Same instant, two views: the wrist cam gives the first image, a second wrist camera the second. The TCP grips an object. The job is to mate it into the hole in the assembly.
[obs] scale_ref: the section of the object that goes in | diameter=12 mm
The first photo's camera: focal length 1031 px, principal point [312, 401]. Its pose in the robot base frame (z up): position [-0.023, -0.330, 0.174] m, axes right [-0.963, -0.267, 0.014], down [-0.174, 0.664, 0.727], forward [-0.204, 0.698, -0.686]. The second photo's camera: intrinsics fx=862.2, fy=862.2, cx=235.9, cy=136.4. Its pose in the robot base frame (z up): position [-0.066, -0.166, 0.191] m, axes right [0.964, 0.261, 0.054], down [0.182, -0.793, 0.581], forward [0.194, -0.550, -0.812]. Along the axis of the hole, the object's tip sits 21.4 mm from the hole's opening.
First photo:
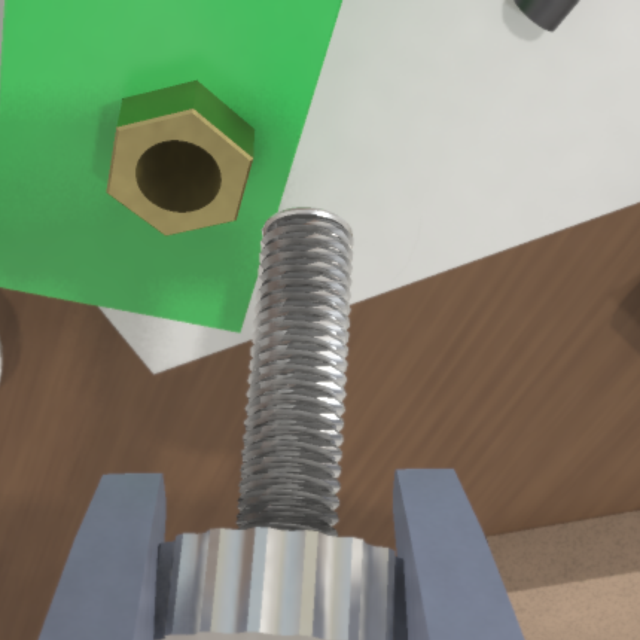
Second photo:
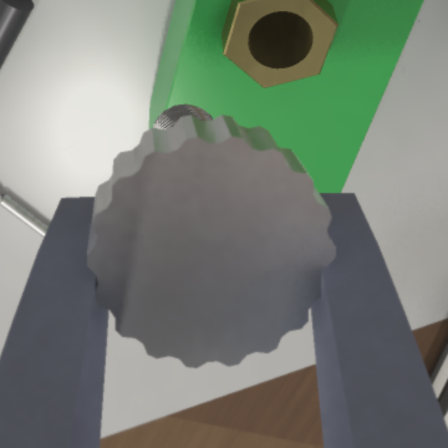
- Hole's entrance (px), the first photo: [178, 177]
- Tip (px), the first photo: [308, 230]
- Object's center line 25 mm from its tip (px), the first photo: [295, 410]
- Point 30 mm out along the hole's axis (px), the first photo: [160, 314]
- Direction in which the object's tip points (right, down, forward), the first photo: [0.06, -0.92, 0.39]
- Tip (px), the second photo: [184, 135]
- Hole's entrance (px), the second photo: [280, 40]
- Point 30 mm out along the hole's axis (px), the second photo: [298, 130]
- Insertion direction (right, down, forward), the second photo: [-0.05, -0.58, 0.81]
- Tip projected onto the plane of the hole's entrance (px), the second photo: [183, 72]
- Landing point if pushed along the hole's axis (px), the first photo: [306, 138]

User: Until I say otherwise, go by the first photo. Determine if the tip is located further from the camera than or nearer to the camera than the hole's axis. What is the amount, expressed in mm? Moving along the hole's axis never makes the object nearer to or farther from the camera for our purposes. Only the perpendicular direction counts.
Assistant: 8 mm nearer

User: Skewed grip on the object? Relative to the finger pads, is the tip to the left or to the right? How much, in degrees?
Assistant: 5 deg right

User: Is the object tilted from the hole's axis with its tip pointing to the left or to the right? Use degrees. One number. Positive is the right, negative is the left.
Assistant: 2

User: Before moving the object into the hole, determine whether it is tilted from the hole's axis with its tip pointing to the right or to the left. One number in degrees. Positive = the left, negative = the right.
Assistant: -2

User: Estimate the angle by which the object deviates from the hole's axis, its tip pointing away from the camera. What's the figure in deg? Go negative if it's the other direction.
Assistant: -21

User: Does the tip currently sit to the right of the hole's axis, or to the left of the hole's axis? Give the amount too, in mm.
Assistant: 18 mm right

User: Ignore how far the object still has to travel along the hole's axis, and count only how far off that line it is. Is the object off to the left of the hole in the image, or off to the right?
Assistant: It's off to the right.
